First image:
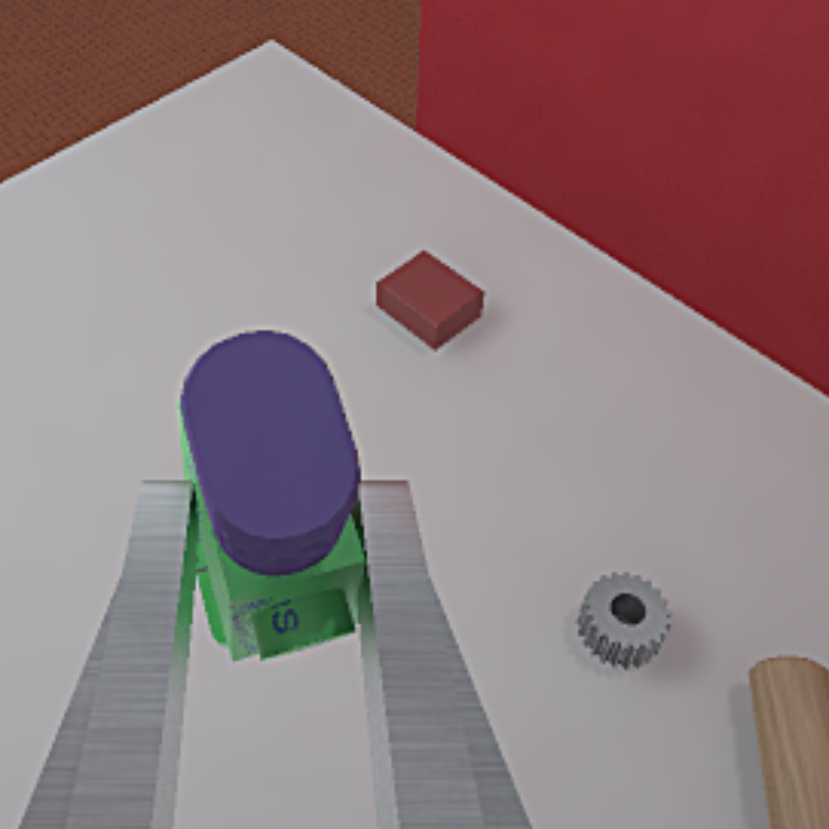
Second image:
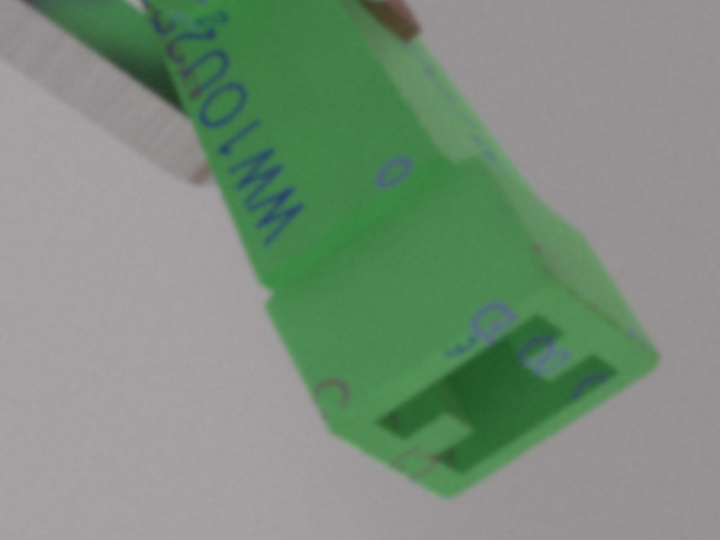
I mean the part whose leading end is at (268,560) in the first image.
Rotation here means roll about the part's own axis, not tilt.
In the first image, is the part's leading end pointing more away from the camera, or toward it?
away

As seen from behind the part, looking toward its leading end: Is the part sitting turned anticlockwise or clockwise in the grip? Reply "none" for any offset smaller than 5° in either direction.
anticlockwise
